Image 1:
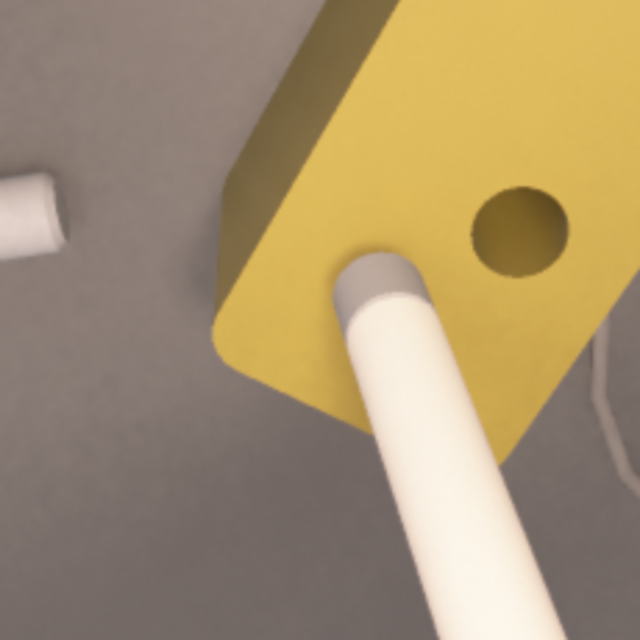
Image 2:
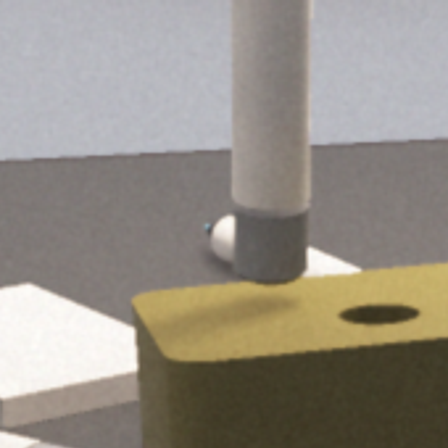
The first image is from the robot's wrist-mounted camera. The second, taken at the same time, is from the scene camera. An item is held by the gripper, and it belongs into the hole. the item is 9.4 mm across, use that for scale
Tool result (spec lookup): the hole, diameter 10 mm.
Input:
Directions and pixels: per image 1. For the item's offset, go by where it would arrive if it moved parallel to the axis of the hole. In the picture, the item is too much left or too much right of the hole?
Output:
Too much left

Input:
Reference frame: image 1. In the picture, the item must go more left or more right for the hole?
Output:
More right

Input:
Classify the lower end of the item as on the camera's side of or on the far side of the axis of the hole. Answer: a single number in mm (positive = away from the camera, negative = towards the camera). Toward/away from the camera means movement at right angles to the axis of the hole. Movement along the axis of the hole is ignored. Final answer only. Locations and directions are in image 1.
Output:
+1.8

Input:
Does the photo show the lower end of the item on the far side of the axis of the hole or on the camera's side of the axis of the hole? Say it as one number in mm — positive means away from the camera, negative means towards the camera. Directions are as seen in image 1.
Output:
+1.8

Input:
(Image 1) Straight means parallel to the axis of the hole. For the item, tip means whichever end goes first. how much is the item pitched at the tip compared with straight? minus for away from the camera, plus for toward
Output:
+4.6°

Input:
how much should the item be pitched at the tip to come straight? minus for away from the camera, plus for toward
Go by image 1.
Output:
-4.6°

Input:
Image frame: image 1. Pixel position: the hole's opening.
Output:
(520,232)

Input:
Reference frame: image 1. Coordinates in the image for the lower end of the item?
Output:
(377,289)

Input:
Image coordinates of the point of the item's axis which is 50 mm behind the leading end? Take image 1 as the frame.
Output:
(485,593)

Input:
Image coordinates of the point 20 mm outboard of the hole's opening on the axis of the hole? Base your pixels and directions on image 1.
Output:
(541,323)

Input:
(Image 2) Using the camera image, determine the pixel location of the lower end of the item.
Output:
(270,274)

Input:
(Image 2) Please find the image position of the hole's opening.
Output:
(379,314)

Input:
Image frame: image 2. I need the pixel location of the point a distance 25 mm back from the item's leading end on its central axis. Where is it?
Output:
(271,73)

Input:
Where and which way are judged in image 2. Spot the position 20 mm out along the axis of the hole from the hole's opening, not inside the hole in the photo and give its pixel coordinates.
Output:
(374,147)

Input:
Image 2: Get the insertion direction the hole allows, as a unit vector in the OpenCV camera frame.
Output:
[0.04, 0.92, 0.39]

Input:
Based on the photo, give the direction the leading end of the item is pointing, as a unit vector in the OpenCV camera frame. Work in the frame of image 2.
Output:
[0.00, 0.85, 0.52]

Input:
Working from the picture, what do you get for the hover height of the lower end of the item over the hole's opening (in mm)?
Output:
3.6 mm

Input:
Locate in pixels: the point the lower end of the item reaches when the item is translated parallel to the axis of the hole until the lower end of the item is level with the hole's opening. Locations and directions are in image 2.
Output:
(272,302)

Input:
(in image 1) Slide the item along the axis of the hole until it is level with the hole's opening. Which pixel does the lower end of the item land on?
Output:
(375,273)

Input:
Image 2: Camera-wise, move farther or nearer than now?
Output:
Nearer

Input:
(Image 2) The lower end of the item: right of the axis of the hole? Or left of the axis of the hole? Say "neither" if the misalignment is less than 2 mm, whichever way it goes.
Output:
Left

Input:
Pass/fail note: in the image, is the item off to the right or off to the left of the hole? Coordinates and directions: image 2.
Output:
Off to the left
